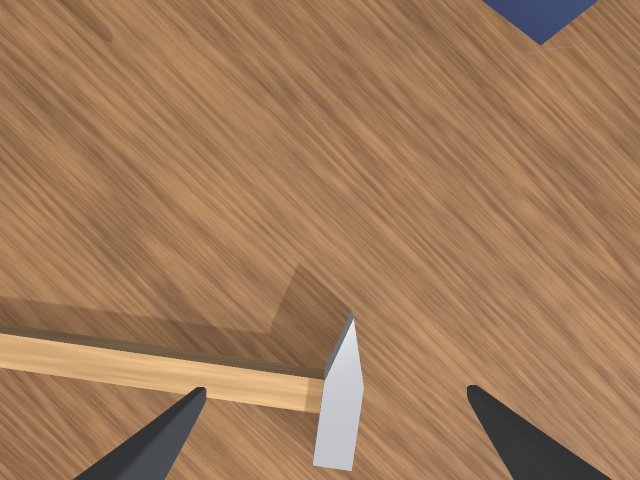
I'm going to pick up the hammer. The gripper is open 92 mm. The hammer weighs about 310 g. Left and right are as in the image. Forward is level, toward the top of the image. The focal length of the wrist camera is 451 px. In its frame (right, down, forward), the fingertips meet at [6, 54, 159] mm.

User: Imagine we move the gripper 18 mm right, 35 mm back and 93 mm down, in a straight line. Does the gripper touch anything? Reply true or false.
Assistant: false
